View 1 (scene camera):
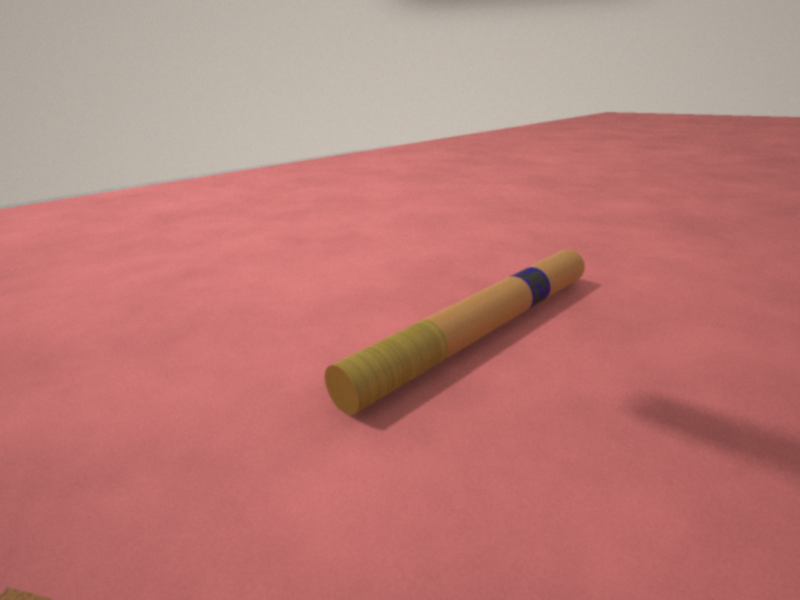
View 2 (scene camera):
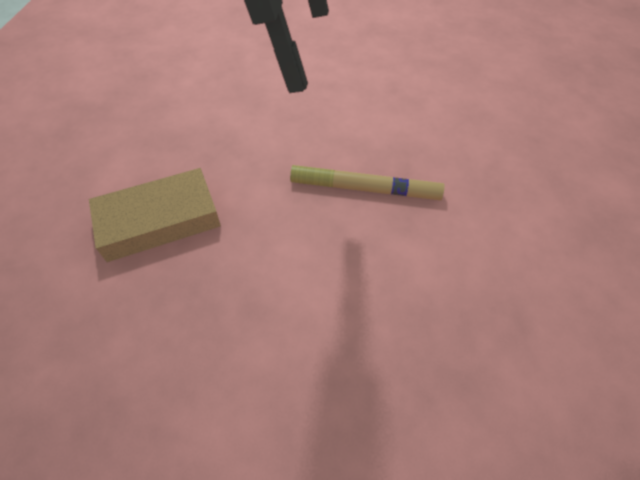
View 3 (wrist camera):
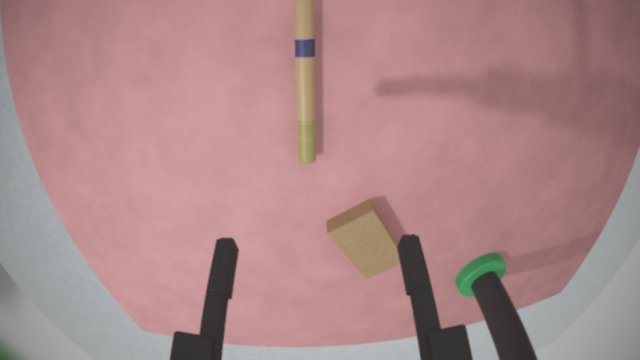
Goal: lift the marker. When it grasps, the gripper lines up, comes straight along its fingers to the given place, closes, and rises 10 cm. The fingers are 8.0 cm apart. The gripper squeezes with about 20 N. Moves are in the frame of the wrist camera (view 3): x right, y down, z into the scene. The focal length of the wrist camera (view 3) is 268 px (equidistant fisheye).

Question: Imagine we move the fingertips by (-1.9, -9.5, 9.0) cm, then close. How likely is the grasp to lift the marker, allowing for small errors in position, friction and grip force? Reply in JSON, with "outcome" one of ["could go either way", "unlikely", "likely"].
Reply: {"outcome": "could go either way"}

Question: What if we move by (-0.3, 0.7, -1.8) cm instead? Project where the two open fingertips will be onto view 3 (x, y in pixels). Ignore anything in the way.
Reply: (219, 268) and (402, 266)

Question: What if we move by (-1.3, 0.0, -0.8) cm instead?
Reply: (206, 245) and (377, 245)

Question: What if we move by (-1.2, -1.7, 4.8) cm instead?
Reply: (240, 201) and (360, 199)

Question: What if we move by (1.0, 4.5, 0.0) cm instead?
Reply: (260, 324) and (409, 317)
